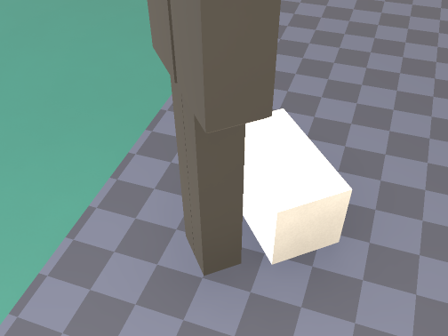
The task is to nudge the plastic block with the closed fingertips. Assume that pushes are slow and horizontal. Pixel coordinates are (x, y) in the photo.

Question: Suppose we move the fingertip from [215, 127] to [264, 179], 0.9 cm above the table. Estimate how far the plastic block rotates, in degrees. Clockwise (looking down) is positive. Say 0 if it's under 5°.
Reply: 0
